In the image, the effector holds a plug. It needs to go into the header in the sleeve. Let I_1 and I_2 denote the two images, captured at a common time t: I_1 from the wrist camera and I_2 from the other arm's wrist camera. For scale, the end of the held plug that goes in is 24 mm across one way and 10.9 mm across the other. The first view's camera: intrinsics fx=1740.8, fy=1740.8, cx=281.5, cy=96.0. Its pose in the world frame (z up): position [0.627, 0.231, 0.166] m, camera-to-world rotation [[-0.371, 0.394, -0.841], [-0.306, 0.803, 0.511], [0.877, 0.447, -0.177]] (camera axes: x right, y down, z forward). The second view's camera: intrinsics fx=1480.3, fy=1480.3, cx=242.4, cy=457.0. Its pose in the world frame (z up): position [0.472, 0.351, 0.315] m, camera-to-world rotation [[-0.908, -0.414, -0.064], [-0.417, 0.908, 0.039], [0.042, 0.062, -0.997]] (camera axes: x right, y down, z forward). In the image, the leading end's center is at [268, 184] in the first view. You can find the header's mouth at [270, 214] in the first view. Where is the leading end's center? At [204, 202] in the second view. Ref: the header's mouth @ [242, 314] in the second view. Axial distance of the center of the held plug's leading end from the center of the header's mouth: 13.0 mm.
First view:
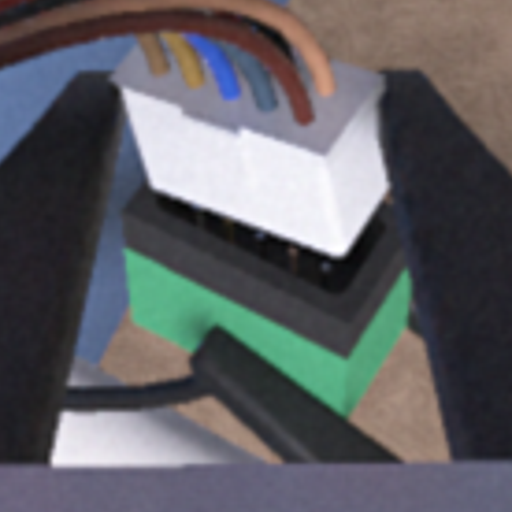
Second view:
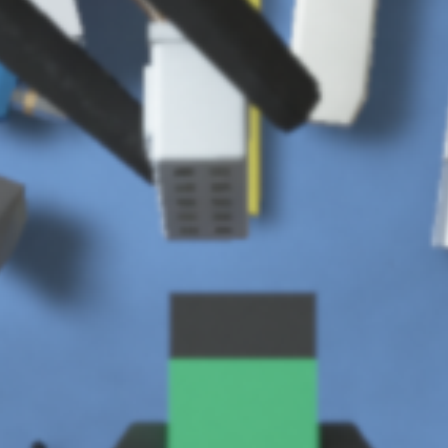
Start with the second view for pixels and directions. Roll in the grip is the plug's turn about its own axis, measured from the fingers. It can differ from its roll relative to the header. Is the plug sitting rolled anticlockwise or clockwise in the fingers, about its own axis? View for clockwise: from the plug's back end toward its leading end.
clockwise
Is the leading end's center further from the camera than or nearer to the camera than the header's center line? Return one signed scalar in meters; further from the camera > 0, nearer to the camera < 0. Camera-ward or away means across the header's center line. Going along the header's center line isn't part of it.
-0.0023
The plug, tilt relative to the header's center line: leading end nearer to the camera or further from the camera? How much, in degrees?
11° nearer
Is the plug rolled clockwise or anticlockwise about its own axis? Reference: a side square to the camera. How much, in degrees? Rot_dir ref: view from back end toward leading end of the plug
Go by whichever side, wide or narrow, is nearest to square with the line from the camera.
1° clockwise
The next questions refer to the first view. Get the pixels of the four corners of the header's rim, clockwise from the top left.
[204, 134], [390, 223], [341, 299], [150, 204]
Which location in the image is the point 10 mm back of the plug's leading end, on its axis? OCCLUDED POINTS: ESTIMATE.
[252, 121]
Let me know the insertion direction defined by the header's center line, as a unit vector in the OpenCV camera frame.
[-0.01, 0.62, 0.78]
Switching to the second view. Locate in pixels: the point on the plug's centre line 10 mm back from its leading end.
[203, 126]
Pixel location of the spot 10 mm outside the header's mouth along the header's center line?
[242, 232]
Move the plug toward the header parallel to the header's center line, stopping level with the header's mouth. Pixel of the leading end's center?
[204, 310]
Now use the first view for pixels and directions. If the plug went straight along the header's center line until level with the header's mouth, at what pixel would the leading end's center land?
[267, 252]
